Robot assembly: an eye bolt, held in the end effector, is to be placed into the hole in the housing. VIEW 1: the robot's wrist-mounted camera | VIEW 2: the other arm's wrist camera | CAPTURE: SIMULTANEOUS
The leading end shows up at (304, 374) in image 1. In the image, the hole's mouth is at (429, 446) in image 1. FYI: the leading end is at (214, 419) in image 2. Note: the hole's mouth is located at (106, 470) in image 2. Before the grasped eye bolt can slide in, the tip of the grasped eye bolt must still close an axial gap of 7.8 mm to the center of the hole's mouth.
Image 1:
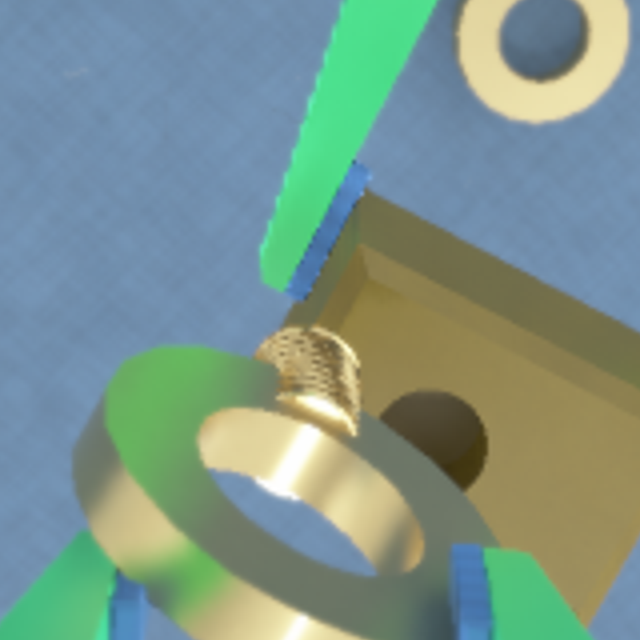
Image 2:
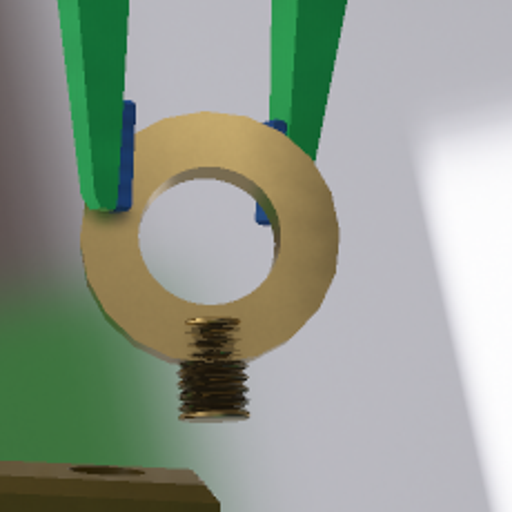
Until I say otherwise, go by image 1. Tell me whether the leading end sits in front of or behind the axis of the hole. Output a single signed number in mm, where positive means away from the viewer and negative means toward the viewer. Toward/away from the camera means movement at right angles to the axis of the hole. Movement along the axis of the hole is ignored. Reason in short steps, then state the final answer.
Image 1: leading end at (304, 374), hole at (429, 446)
Image 2: leading end at (214, 419), hole at (106, 470)
Let g be the gap along the axis, d the offset away from image 1's camera, and s the offset to the right in image 1
s ≈ -10.8 mm
In image 1 it looks -7.1 mm out along the axis: 0.32 g + 0.94 d + 0.08 s = -7.1
In image 2 it looks 7.5 mm out along the axis: 0.99 g + 0.09 d - 0.06 s = 7.5
Solving: g = 7.8 mm, d = -9.3 mm
Answer: -9.3
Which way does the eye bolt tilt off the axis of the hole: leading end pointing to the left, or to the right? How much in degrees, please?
right, 1°
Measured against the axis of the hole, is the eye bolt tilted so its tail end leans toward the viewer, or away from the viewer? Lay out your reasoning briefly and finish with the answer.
If it were straight, the eye bolt would be seen about 17° from end-on
It's seen about 26° from end-on
Its tail end leans 26 - 17 = 9° away from the viewer, so its leading end points toward the viewer
Answer: away
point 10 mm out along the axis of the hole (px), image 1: (434, 483)
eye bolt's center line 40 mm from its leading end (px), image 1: (284, 632)
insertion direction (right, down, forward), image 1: [0.05, -0.11, 0.99]
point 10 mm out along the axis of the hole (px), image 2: (109, 397)
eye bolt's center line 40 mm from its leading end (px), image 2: (203, 133)
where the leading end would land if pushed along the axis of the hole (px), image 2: (211, 477)
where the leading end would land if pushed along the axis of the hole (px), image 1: (306, 349)
